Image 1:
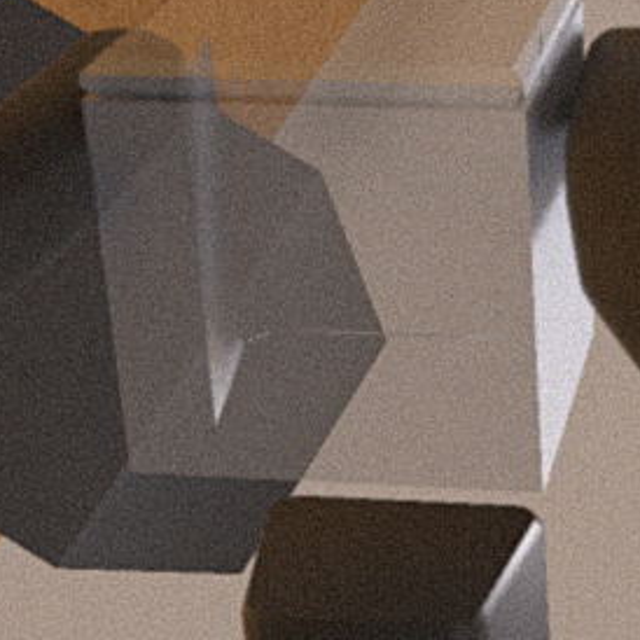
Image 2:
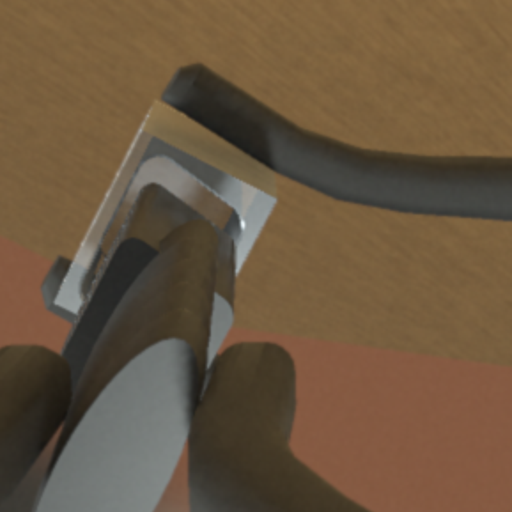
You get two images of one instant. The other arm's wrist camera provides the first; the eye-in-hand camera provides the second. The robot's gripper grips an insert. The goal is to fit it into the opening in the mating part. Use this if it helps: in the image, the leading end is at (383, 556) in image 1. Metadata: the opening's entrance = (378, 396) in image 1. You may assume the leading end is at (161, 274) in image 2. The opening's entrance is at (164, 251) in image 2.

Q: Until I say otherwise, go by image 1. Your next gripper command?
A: It's lined up and straight, so push it straight in.
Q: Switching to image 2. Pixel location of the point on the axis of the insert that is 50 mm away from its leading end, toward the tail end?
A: (116, 452)
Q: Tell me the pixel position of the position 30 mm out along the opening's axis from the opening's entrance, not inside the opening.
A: (147, 327)
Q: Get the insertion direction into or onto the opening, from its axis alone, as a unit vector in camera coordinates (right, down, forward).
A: [-0.09, -0.29, 0.95]
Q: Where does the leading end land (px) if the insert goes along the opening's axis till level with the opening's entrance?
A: (167, 248)
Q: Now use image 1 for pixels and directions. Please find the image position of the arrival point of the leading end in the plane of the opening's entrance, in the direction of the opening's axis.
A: (370, 397)
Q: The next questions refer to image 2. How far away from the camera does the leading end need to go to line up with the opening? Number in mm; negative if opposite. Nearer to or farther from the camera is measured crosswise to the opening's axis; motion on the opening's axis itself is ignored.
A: +0.4
